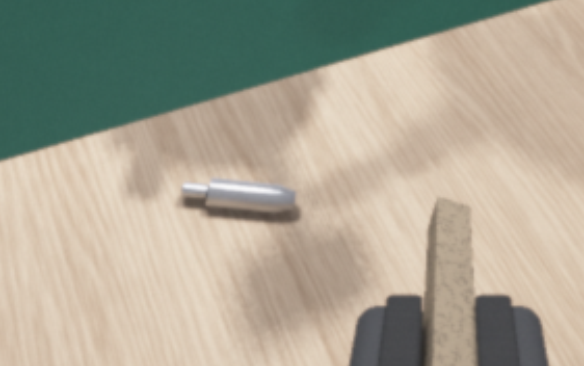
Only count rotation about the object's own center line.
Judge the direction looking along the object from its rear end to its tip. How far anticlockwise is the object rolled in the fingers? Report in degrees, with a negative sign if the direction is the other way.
-18
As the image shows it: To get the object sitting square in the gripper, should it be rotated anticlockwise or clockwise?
Anticlockwise
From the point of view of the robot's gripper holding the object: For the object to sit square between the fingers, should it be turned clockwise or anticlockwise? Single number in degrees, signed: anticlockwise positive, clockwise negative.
18
